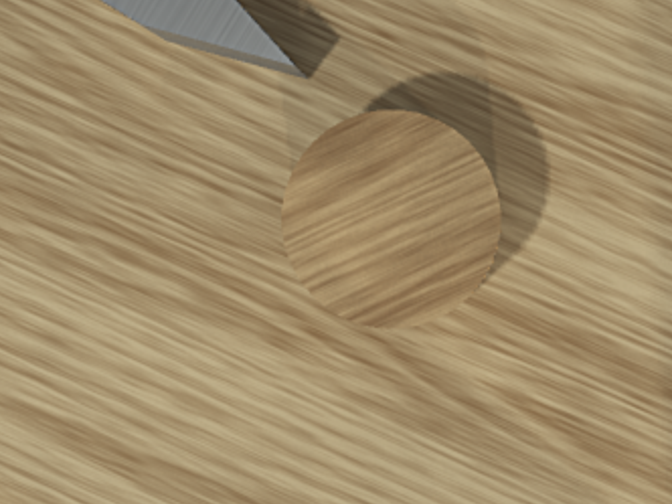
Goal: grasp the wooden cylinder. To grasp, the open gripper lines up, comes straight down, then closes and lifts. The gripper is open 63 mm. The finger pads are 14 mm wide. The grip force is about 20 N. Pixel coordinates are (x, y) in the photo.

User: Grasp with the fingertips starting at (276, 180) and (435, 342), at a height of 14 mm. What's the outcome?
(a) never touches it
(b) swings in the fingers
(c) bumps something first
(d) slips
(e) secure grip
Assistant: e
